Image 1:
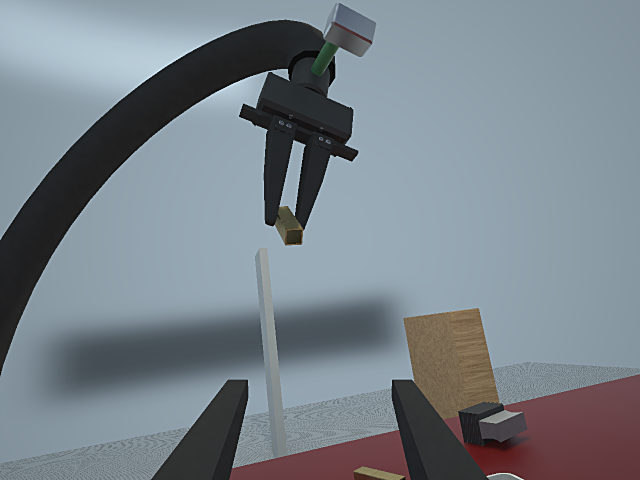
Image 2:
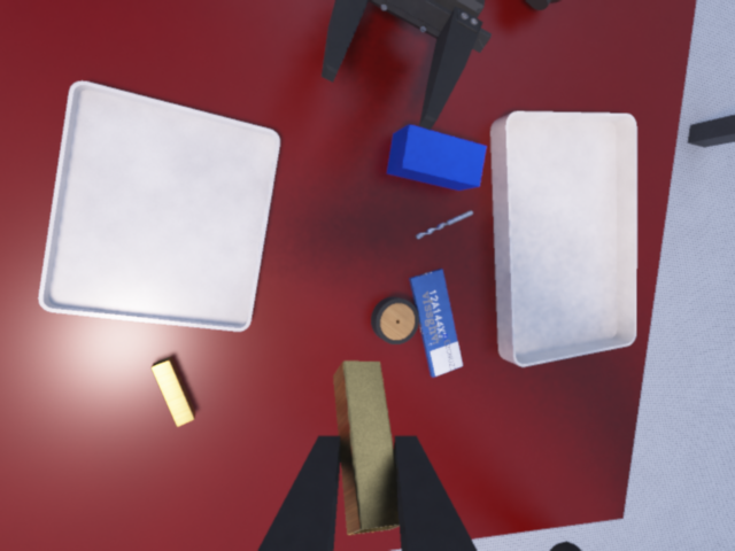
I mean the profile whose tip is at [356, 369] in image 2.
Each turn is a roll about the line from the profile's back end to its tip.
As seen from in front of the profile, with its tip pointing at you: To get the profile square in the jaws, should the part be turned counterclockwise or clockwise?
clockwise
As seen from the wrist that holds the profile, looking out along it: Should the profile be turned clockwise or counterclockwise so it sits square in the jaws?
counterclockwise
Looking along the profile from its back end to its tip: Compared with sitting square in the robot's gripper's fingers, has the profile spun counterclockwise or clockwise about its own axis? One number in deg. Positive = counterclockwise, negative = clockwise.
-18.3
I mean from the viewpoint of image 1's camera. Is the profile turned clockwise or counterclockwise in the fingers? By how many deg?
18.3° counterclockwise
